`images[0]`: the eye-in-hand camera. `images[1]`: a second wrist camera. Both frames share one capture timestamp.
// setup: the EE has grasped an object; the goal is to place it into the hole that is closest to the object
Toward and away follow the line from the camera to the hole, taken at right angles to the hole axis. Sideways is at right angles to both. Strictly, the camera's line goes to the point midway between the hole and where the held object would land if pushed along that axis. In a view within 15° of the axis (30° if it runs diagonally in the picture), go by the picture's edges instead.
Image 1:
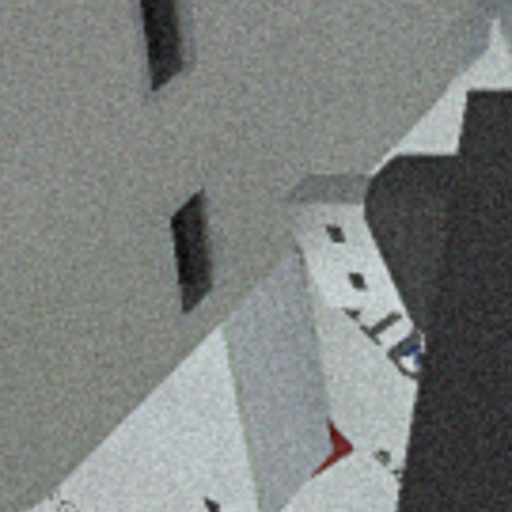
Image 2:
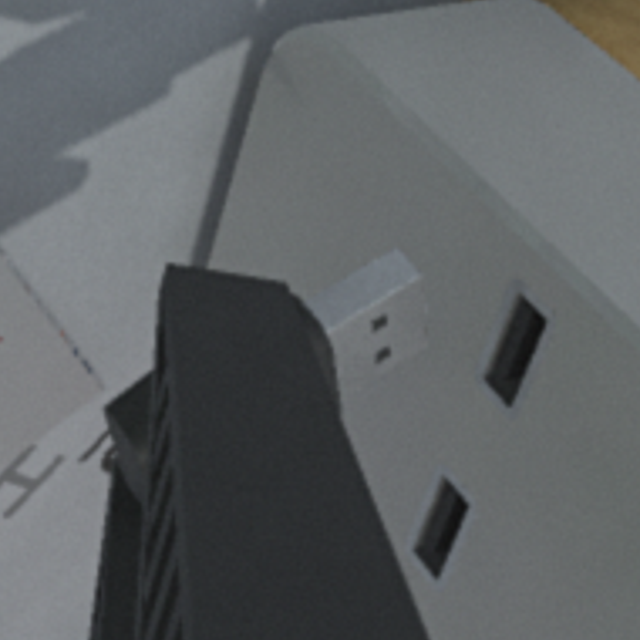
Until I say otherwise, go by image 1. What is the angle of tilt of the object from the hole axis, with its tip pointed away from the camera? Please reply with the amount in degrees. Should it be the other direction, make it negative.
19
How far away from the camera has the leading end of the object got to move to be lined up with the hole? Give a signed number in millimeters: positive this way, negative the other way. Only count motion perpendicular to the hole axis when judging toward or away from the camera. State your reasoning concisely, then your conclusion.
Image 1: tip at (316, 240), hole at (193, 251)
Image 2: tip at (413, 296), hole at (514, 350)
Let g be the gap along the axis, d the offset away from image 1's camera, and s the offset downward in image 1
s ≈ -5.4 mm
In image 1 it looks 9.8 mm out along the axis: 0.86 g + 0.52 d + 0.01 s = 9.8
In image 2 it looks -7.9 mm across the axis (down is positive): -0.97 d + 0.26 s = -7.9
Solving: g = 7.4 mm, d = 6.7 mm
Answer: -6.7
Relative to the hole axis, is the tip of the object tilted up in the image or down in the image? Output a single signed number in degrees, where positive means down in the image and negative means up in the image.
14
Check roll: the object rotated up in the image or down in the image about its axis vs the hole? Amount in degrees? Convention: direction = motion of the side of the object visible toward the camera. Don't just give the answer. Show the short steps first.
Across its tip, its midline runs from (291, 186) to (341, 293)
Matched to the hole, that would run from (291, 186) to (341, 293)
So it's rolled about 0°
Answer: 0 deg
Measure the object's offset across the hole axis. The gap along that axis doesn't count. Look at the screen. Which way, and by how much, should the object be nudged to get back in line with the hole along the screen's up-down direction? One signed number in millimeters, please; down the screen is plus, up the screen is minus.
+5.4 mm
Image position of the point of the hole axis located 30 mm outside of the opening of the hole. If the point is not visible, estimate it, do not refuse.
(471, 381)
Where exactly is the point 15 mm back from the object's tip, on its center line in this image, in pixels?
(438, 246)
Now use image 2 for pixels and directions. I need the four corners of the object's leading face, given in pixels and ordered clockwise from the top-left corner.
(397, 245), (424, 273), (429, 346), (403, 317)
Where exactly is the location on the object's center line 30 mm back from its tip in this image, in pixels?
(160, 449)
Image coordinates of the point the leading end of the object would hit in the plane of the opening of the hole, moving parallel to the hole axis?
(468, 281)
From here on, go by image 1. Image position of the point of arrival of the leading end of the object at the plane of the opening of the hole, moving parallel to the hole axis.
(253, 212)
